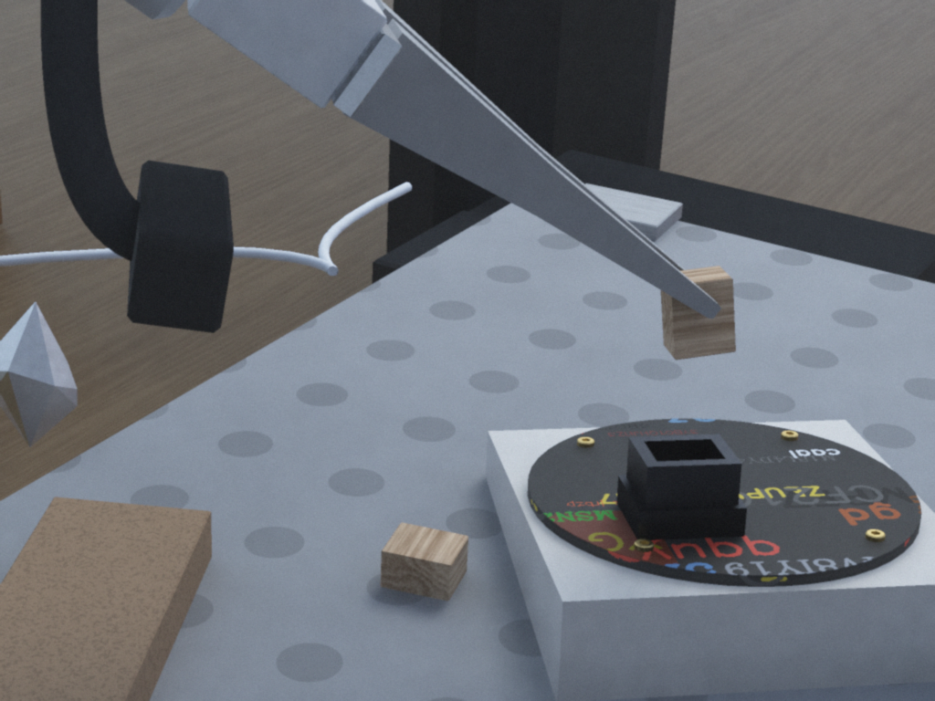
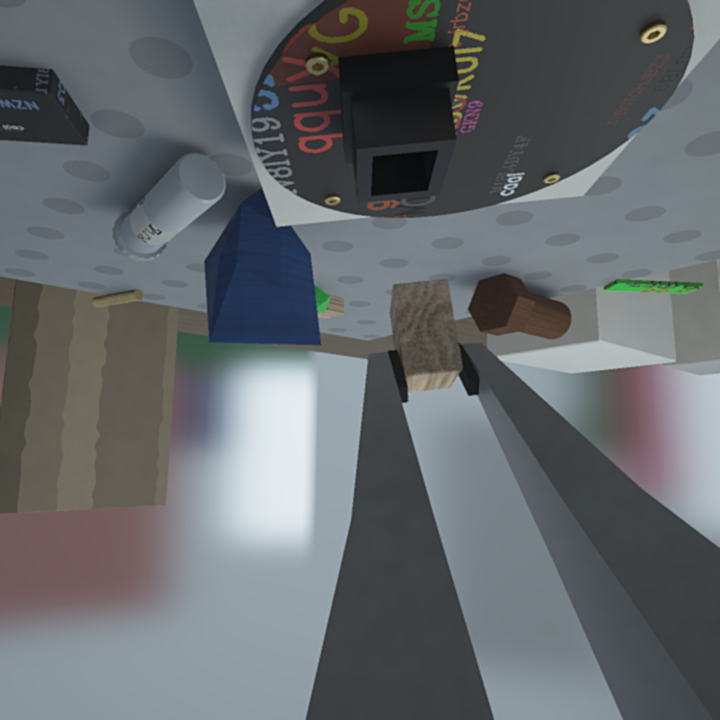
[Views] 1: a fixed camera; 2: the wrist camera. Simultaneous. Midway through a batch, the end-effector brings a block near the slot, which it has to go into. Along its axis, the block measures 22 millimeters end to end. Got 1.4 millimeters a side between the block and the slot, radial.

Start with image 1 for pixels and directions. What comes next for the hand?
Swing the block's rear end 6° to the right, pivoting on its leading end. Move the block 2.2 mm to the left. Then push it straight in.
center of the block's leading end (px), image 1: [699, 349]
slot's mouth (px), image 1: [684, 450]
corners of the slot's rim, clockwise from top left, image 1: [643, 441], [711, 439], [725, 459], [656, 461]
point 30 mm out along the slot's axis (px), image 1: [691, 353]
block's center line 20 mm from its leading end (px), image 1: [696, 282]
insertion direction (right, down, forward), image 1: [-0.03, 0.95, 0.32]
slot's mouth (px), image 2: [402, 174]
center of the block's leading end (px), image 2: [416, 295]
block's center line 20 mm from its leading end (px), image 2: [428, 373]
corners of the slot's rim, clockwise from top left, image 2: [372, 156], [438, 149], [428, 190], [370, 196]
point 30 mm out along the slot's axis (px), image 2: [416, 288]
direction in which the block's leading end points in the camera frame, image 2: [-0.11, -0.95, 0.28]
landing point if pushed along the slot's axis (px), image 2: [401, 179]
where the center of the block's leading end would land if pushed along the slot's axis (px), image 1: [692, 449]
